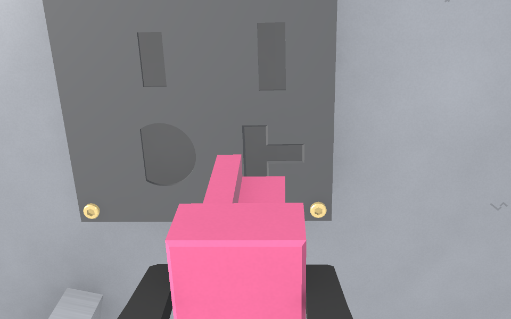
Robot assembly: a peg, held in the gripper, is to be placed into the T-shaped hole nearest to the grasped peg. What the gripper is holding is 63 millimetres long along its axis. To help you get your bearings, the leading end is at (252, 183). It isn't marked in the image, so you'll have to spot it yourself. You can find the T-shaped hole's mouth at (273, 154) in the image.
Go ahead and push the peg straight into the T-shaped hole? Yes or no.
No. Shift the peg 6.8 mm right and 2.0 mm away from the camera. Then push it straight in.
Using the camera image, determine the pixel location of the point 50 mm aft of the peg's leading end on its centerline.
(241, 269)
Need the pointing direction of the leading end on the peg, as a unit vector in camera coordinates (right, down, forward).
[0.05, -0.38, 0.92]
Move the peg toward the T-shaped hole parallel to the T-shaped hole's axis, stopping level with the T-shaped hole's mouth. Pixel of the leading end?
(256, 147)
